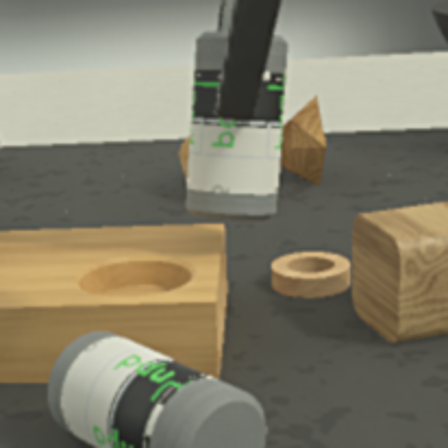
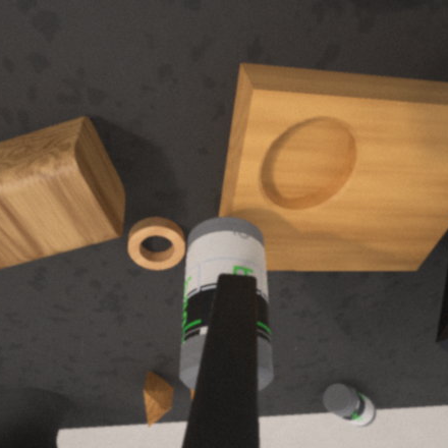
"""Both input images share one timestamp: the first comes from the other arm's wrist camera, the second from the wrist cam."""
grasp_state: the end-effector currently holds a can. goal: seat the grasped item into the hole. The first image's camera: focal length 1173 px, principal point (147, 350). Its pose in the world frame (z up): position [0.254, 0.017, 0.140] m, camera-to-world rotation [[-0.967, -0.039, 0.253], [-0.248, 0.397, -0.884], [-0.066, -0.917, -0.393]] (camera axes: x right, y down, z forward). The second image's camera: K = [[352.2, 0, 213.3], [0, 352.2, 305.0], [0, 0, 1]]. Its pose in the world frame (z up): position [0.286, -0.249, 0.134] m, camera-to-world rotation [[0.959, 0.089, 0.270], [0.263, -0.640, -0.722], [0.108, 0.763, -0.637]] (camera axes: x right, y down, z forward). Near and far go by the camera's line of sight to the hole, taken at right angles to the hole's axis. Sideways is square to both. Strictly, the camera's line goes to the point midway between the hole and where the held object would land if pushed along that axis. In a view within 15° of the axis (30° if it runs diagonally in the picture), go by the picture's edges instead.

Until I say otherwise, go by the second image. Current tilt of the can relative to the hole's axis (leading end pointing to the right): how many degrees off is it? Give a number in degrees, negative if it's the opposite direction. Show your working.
Leading end at (225, 239)
10 mm back along its center line: (225, 261)
If it were straight, that would be at (229, 257)
The difference has a component of 5.2 px to the left
At about 2.83 px/mm, that's 5.2 / 2.83 = 1.8 mm
Its tail end leans asin(1.8 / 10) = 10° that way, so its leading end points to the right
Answer: 10
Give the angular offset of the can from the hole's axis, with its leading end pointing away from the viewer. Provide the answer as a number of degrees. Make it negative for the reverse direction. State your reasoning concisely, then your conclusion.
Leading end at (225, 239)
10 mm back along its center line: (225, 261)
If it were straight, that would be at (229, 257)
The difference has a component of 2.9 px away from the viewer
At about 2.12 px/mm, that's 2.9 / 2.12 = 1.4 mm
Its tail end leans asin(1.4 / 10) = 8° that way, so its leading end points toward the viewer
Answer: -8
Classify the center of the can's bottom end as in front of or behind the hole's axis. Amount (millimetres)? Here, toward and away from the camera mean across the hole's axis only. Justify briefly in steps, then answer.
The second image: leading end at (225, 239), hole at (309, 170)
The first image: leading end at (230, 216), hole at (135, 275)
Let g be the gap along the axis, d the offset away from the second image's camera, and s the offset to the right in the second image
s ≈ -35.3 mm
In the second image it looks 4.4 mm out along the axis: 0.58 g + 0.79 d + 0.18 s = 4.4
In the first image it looks 15.8 mm out along the axis: 0.94 g + 0.31 d - 0.12 s = 15.8
Solving: g = 10.3 mm, d = 6.0 mm
Answer: 6.0 mm behind
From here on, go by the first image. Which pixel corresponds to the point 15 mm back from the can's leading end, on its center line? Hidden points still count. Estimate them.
(233, 167)
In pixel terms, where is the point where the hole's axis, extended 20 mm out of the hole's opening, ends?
(130, 210)
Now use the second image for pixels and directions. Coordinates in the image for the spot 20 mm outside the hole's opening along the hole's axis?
(327, 204)
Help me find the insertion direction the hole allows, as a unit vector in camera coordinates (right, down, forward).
[-0.11, -0.76, 0.64]
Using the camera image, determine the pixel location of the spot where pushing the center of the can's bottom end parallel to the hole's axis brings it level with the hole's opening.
(222, 222)
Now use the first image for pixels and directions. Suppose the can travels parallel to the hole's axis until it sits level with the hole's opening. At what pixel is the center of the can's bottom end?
(231, 247)
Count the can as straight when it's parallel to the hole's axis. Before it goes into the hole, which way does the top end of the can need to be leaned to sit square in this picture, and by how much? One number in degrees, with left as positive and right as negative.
7°
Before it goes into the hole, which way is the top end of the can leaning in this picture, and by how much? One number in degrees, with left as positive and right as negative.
-7°
